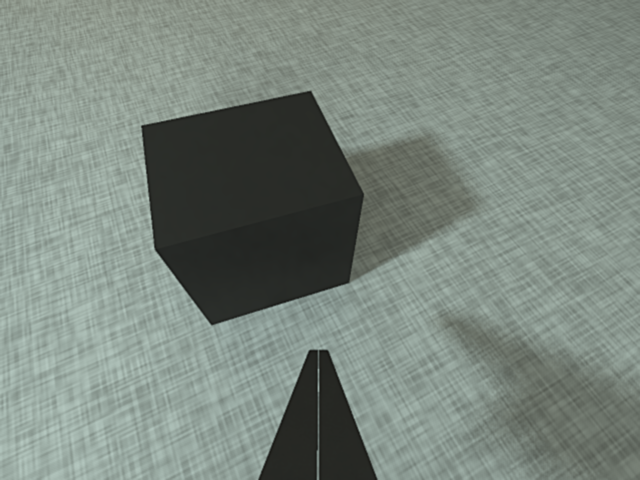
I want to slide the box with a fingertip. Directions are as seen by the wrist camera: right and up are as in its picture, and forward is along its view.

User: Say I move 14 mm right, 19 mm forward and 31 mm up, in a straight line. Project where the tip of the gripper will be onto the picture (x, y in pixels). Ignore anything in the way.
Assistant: (354, 262)

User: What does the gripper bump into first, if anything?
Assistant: Nothing
